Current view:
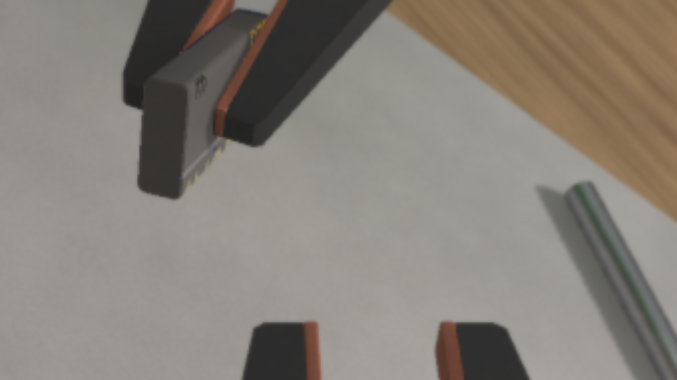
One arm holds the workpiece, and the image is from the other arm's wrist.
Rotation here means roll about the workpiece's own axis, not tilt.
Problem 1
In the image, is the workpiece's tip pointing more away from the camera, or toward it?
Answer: Toward
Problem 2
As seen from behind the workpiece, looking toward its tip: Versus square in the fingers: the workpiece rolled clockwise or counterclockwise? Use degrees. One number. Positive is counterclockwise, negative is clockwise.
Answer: -7
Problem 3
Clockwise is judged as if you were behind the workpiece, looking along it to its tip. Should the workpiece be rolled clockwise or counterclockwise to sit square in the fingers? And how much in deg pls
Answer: 7° counterclockwise
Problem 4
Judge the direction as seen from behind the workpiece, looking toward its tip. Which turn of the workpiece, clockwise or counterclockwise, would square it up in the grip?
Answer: Counterclockwise
